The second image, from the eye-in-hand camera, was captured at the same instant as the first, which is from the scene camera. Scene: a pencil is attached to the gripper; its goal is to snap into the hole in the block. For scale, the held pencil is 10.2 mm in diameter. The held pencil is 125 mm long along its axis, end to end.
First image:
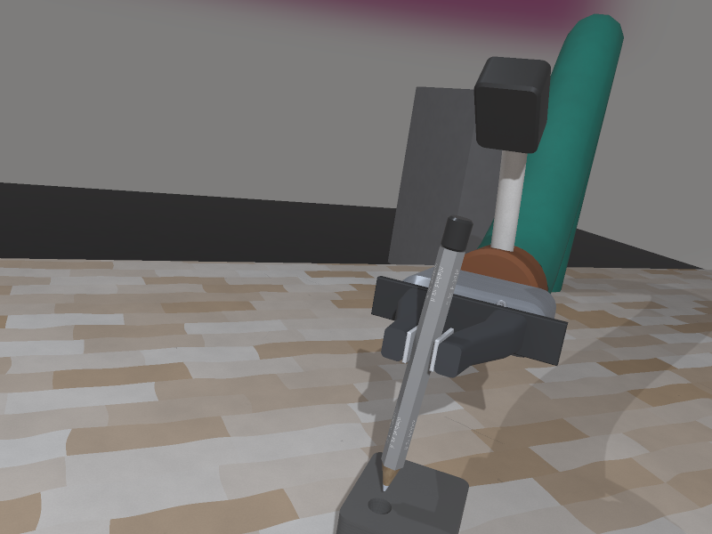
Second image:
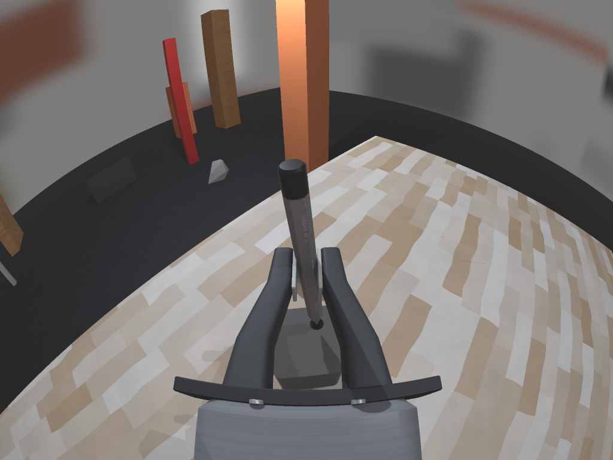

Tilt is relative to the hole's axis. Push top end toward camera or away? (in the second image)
away
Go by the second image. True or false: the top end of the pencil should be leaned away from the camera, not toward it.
True
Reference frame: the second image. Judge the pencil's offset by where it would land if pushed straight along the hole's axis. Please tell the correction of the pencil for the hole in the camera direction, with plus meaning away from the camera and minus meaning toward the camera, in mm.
+2.8 mm
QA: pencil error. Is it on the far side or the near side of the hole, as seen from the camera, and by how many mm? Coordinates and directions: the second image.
Near side, 2.8 mm
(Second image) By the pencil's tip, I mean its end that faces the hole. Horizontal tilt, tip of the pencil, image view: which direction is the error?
Right
